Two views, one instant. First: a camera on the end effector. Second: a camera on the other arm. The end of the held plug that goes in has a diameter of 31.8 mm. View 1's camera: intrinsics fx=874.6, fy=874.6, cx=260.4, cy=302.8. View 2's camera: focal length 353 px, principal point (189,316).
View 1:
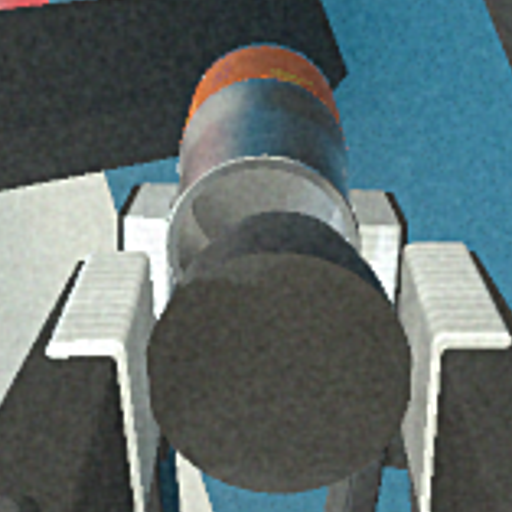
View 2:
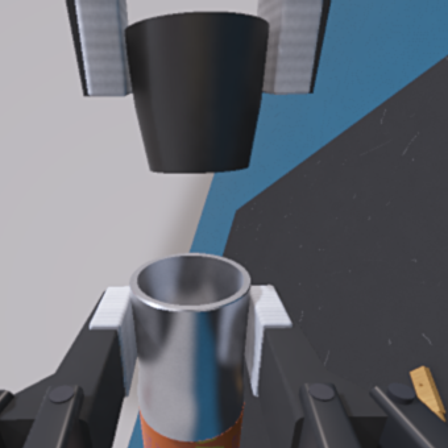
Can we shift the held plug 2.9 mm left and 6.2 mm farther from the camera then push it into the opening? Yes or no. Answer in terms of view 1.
No. Tilt the held plug's tail end 6° farther from the camera, pivoting on its leading end. Then make that move, and slide it straight in.
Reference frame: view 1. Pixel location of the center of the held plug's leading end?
(280,293)
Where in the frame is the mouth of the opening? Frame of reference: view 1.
(262,250)
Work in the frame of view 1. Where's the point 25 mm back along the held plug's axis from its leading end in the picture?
(278,364)
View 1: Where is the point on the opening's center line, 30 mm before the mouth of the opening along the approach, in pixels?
(262,328)
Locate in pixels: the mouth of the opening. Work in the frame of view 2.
(190,277)
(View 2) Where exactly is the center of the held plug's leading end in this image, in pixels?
(199,168)
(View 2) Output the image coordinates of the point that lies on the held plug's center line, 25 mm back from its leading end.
(196,55)
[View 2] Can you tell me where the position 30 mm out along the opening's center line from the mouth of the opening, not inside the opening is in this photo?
(189,173)
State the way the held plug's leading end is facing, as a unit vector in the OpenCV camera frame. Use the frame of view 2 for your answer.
[0.04, 0.88, 0.47]
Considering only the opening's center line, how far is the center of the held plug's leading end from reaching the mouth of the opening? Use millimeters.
30.1 mm
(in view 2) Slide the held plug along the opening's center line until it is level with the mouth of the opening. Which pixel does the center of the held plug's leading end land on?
(198,268)
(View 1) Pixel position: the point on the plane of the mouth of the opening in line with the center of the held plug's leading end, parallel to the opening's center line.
(277,219)
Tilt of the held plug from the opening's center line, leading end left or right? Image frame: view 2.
Right
